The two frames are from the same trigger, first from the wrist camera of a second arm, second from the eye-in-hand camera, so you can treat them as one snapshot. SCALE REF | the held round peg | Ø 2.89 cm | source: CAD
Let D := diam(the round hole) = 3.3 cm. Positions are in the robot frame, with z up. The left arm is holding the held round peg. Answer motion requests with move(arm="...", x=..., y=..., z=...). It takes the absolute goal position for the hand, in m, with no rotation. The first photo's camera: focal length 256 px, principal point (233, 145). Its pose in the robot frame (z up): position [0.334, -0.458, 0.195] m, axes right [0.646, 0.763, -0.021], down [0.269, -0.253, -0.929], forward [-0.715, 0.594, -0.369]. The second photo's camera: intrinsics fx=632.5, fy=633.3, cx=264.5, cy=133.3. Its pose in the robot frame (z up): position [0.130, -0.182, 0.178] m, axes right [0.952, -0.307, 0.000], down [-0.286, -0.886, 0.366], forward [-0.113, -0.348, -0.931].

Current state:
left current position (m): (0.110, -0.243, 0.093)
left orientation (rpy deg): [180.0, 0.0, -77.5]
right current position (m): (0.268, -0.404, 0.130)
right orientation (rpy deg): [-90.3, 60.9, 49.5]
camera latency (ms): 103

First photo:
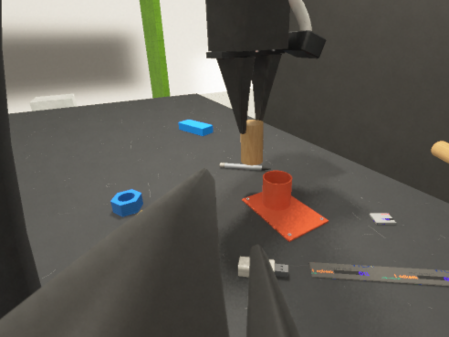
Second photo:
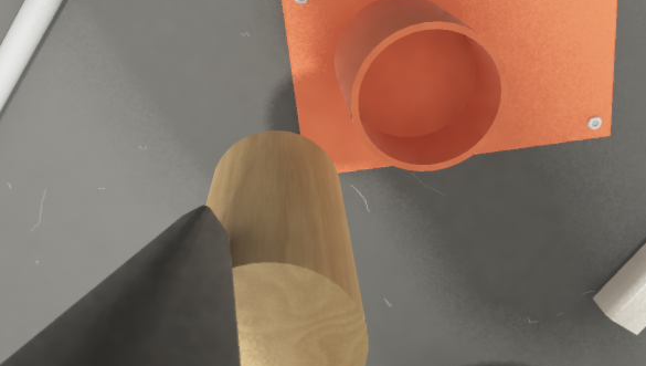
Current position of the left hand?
(0.110, -0.243, 0.093)
